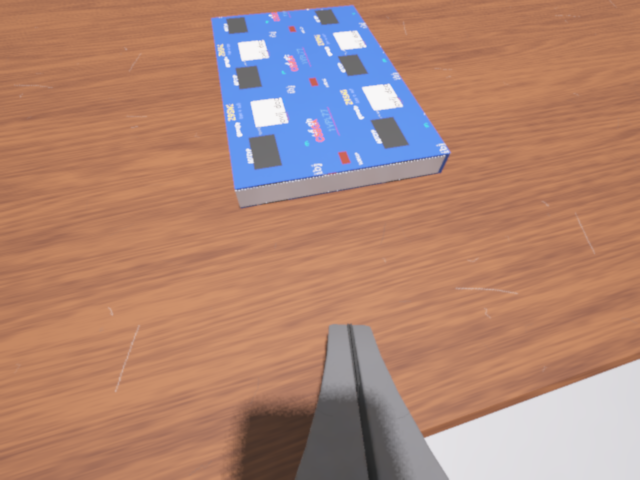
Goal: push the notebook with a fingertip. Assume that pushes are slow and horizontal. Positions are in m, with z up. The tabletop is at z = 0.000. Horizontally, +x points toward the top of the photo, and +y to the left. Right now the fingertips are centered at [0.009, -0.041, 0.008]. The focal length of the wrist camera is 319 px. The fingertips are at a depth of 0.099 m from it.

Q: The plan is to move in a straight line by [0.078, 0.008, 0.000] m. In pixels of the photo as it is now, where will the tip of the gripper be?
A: [322, 153]

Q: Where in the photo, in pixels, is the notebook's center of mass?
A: [309, 84]

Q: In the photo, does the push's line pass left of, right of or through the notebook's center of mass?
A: Through it

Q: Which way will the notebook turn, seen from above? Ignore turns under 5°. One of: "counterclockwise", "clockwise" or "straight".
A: straight
